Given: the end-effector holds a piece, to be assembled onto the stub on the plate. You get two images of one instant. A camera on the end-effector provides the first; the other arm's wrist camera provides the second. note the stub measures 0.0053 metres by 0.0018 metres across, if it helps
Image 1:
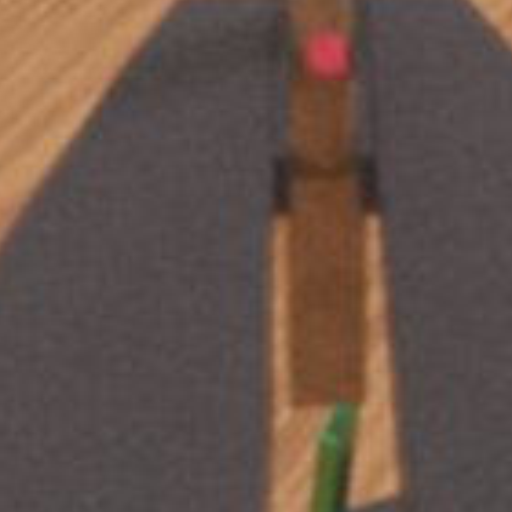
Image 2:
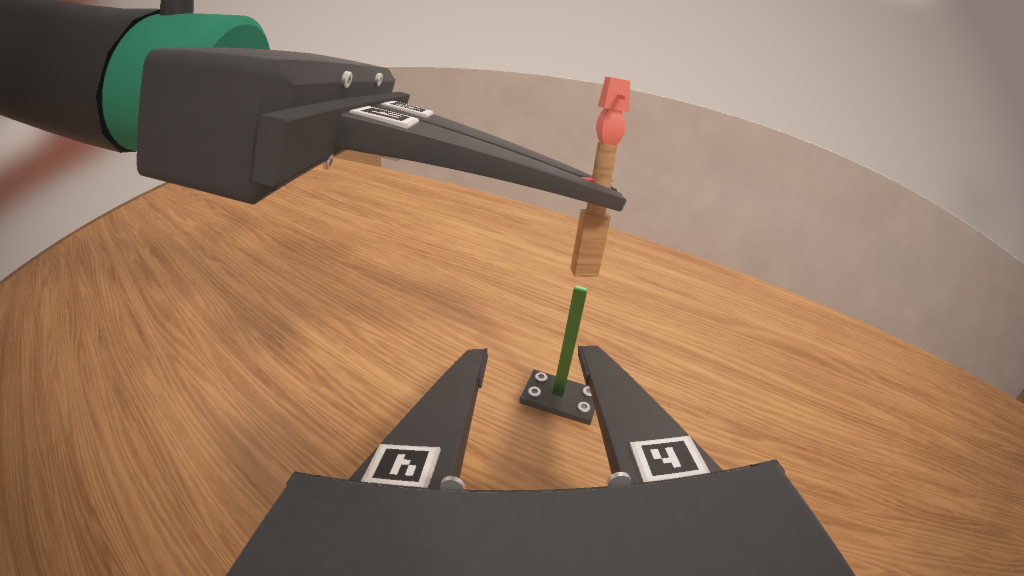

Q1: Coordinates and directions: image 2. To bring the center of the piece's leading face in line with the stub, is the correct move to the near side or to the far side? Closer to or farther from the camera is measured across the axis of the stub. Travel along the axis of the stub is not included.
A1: near side

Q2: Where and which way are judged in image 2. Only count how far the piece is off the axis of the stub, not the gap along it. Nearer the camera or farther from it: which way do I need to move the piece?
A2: Nearer the camera.

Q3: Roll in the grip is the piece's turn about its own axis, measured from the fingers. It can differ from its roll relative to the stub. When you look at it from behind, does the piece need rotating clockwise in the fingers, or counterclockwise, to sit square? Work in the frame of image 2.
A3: clockwise

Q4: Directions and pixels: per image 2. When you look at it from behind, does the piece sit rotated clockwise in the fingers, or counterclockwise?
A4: counterclockwise
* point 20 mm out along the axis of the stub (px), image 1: [362, 240]
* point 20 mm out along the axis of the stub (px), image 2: [589, 241]

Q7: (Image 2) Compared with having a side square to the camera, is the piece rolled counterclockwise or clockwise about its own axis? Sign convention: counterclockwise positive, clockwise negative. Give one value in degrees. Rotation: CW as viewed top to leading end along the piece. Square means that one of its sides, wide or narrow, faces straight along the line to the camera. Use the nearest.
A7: 22

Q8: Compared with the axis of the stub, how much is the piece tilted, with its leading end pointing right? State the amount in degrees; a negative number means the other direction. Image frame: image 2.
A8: 0
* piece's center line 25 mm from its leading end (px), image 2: [596, 210]

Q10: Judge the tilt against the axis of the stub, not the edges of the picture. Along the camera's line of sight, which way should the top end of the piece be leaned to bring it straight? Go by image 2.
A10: Toward the camera
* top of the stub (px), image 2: [580, 287]
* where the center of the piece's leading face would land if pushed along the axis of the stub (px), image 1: [317, 406]
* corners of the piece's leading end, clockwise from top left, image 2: [569, 269], [593, 269], [598, 277], [574, 277]

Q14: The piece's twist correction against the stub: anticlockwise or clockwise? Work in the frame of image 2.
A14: The twist correction is clockwise.
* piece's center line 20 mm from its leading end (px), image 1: [321, 175]
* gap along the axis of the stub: 5.3 mm
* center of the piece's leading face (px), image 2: [584, 273]

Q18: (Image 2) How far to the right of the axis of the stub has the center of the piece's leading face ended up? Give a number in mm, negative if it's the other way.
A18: 0.1
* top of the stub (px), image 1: [340, 414]
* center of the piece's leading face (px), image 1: [322, 361]
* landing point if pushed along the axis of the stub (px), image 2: [581, 284]
